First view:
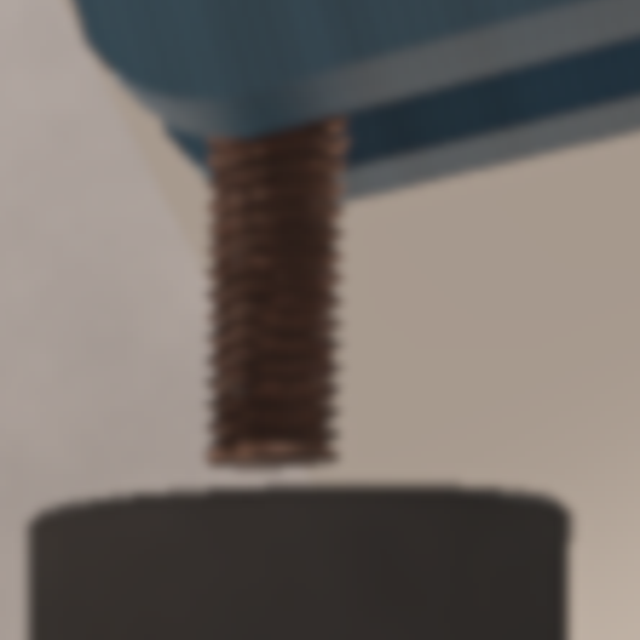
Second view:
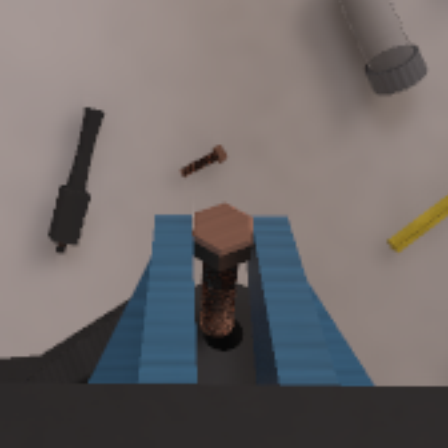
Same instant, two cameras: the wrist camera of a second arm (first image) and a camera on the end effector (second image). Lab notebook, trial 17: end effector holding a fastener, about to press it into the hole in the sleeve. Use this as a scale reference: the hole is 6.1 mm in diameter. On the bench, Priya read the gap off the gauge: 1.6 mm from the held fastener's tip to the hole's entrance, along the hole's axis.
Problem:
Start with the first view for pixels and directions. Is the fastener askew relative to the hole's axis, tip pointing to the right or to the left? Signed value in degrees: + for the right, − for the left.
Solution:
0
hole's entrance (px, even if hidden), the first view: x=291, y=510
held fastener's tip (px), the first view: x=271, y=463
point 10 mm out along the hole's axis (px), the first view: x=295, y=236
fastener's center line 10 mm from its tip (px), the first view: x=275, y=186
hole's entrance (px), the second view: x=222, y=333
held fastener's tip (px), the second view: x=216, y=323
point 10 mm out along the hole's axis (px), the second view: x=225, y=294
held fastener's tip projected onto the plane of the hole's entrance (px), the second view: x=216, y=329
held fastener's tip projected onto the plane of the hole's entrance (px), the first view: x=271, y=508
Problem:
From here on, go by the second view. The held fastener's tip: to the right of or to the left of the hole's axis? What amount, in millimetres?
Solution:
1 mm left
